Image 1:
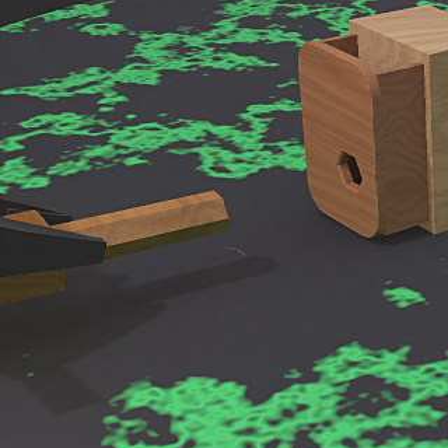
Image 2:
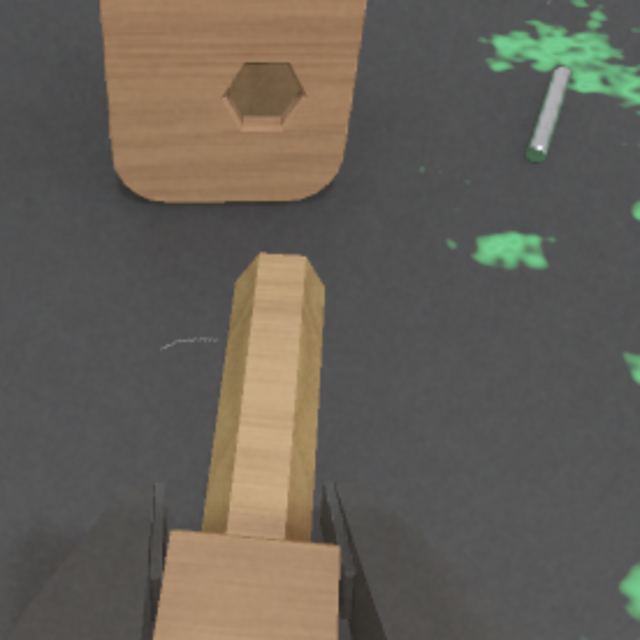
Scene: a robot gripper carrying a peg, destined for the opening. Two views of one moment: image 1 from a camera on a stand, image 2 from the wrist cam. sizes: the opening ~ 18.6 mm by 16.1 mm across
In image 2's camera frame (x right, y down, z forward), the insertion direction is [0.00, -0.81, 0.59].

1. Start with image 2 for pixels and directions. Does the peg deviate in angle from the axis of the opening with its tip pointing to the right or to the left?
Right
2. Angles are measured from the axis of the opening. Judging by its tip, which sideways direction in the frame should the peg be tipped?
Left
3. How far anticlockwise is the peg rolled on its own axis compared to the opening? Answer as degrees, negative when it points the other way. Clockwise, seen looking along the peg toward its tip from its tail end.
1
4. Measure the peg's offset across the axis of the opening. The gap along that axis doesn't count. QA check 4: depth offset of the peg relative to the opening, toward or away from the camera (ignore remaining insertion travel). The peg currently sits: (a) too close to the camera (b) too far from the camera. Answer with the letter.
b
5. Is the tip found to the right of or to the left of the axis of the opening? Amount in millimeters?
Left, 0.1 mm
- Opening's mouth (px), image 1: [349, 171]
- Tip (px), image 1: [221, 210]
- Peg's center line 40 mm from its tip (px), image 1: [125, 232]
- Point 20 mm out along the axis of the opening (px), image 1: [311, 182]
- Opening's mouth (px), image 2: [264, 98]
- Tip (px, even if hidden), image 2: [280, 282]
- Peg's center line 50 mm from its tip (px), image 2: [260, 482]
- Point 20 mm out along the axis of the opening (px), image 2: [269, 148]
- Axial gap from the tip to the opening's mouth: 63.6 mm
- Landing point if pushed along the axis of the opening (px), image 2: [264, 102]
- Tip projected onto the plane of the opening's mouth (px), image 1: [349, 174]
